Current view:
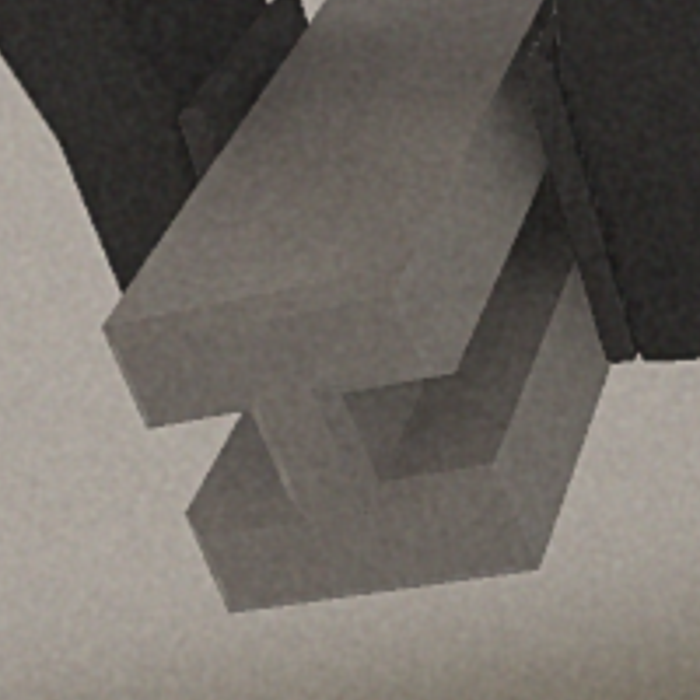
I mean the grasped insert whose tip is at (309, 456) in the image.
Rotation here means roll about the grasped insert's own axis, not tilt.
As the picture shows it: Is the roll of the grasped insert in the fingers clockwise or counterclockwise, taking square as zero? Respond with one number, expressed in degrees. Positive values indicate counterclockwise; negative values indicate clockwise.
6
